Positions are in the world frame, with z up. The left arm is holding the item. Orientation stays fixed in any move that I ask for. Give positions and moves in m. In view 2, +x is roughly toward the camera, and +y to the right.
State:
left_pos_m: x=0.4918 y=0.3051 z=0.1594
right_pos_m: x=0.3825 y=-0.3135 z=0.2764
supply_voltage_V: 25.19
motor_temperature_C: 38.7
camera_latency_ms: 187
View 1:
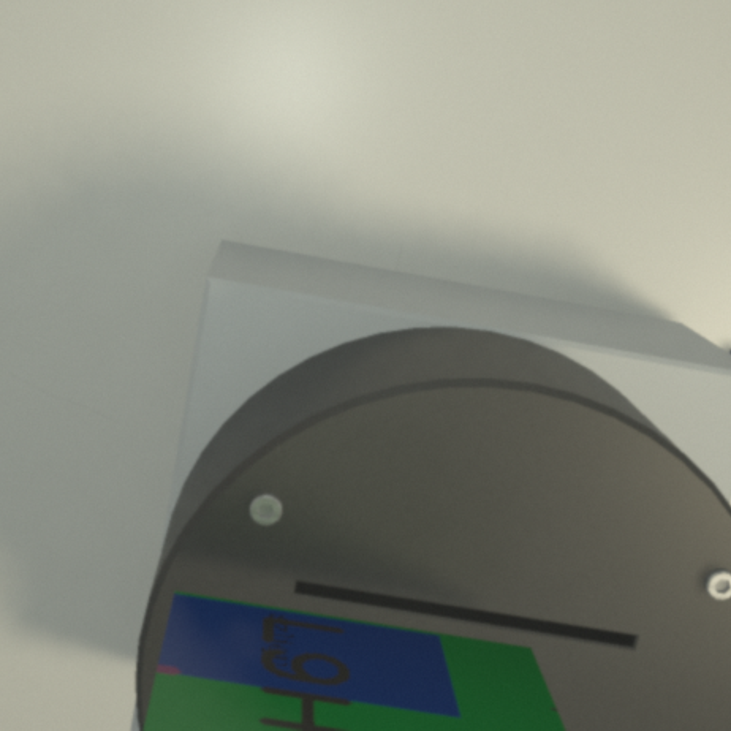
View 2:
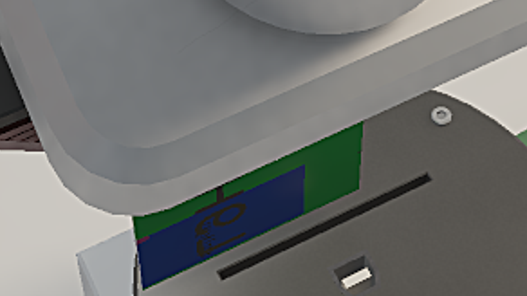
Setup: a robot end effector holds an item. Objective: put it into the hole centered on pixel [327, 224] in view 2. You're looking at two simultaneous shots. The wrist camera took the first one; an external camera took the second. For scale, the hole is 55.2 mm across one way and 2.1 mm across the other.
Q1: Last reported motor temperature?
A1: 38.7 C
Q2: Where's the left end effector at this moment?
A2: x=0.4918 y=0.3051 z=0.1594
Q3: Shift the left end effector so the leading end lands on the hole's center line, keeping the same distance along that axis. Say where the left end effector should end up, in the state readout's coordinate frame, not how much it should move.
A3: x=0.4816 y=0.3210 z=0.1594
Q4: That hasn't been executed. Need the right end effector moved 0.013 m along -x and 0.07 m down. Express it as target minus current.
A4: x=-0.0130 y=0.0000 z=-0.0700
